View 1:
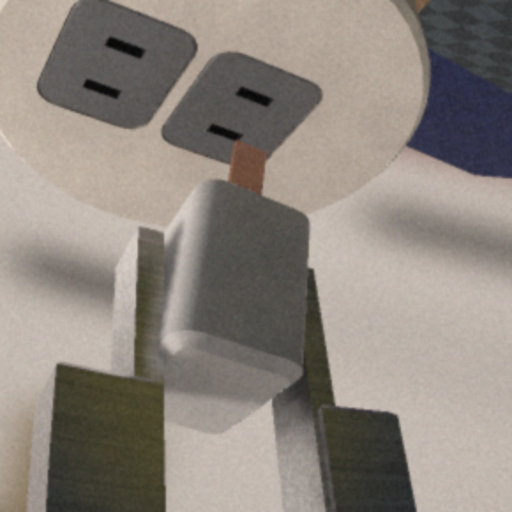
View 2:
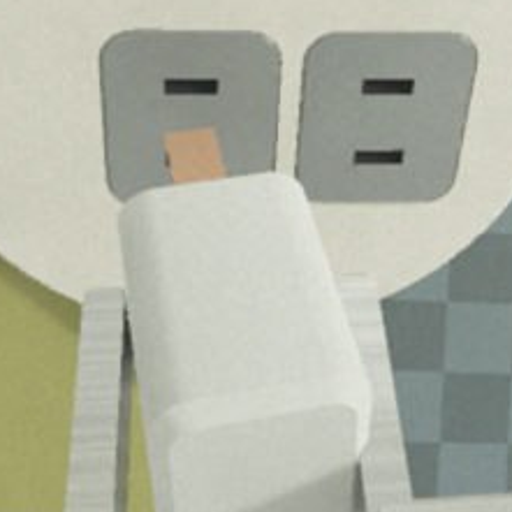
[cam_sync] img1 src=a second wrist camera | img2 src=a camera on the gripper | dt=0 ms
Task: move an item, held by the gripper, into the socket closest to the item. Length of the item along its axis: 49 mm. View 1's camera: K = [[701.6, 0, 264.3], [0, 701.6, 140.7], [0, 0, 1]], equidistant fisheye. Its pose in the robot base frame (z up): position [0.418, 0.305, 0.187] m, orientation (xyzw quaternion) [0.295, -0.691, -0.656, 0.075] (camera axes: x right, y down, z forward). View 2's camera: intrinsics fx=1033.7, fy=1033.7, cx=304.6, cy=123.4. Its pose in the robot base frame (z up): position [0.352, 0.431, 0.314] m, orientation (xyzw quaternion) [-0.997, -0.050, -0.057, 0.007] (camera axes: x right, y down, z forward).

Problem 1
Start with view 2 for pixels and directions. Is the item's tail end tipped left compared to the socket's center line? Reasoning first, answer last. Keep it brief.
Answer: Tip at (191, 170)
30 mm back along its center line: (230, 345)
If it were straight, that would be at (192, 339)
The difference has a component of 38.0 px right
At about 9.08 px/mm, that's 38.0 / 9.08 = 4.2 mm
Its tail end leans asin(4.2 / 30) = 8° that way, so its tip points left
=> no
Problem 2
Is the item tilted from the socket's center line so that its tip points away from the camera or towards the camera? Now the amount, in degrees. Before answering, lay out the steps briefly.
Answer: Tip at (191, 170)
30 mm back along its center line: (230, 345)
If it were straight, that would be at (192, 339)
The difference has a component of 9.4 px away from the camera
At about 6.22 px/mm, that's 9.4 / 6.22 = 1.5 mm
Its tail end leans asin(1.5 / 30) = 3° that way, so its tip points towards the camera
=> towards, 3 degrees
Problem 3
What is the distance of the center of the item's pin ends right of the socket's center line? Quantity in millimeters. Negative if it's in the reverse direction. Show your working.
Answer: Tip at (191, 170), socket at (191, 123)
Gap along the axis ≈ 12.5 mm
Pushed straight in, it lands at (190, 115)
Its miss has a component of 0.3 px left
Scale that way ≈ 7.02 px/mm
Offset = 0.3 / 7.02 = 0.0 mm
=> 0.0
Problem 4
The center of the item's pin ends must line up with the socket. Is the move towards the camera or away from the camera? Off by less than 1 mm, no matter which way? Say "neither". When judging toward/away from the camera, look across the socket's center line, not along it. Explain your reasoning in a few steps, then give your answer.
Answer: View 2: tip at (191, 170), socket at (191, 123)
View 1: tip at (235, 166), socket at (239, 115)
Let g be the gap along the axis, d the offset away from view 2's camera, and s the offset to the right in view 2
s ≈ 0.0 mm
In view 2 it looks 6.1 mm out along the axis: 0.58 g + 0.81 d = 6.1
In view 1 it looks 10.1 mm out along the axis: 0.74 g - 0.59 d - 0.31 s = 10.1
Solving: g = 12.5 mm, d = -1.4 mm
=> away
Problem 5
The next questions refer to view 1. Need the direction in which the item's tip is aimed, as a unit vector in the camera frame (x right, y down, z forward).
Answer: [0.08, -0.69, 0.72]
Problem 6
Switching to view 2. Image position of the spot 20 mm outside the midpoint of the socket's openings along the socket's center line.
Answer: (192, 215)
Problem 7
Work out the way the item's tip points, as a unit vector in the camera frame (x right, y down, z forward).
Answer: [-0.23, -0.62, 0.75]
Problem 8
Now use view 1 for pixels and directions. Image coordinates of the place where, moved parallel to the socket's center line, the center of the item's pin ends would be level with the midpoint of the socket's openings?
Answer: (236, 119)
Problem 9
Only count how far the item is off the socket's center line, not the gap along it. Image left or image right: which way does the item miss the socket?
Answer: Image left
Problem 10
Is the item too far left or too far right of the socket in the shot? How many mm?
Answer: Left, 0.6 mm
